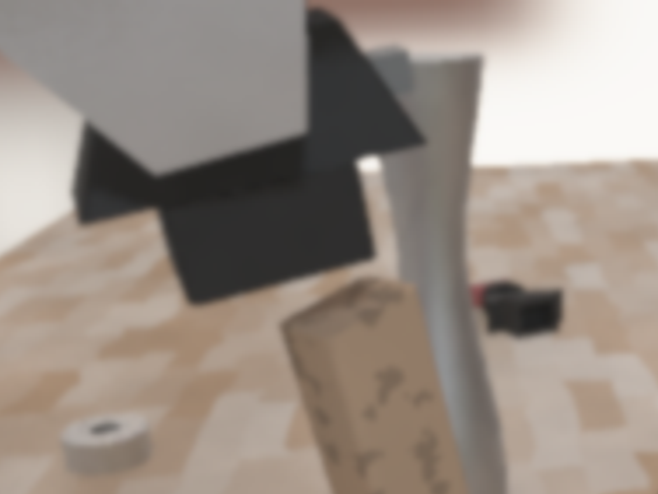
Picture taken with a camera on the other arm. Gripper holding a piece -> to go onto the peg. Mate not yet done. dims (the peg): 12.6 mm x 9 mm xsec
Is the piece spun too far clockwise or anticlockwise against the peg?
clockwise
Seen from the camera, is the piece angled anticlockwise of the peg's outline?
No
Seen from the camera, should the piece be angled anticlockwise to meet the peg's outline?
Yes
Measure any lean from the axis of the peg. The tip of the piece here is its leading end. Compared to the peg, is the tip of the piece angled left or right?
Left.
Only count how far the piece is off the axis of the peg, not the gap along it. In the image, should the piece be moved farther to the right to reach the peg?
Yes
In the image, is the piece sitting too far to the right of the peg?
No
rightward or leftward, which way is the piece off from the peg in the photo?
leftward
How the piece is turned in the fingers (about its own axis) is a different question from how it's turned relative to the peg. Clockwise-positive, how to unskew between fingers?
+13.5°
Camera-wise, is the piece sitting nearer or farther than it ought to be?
nearer
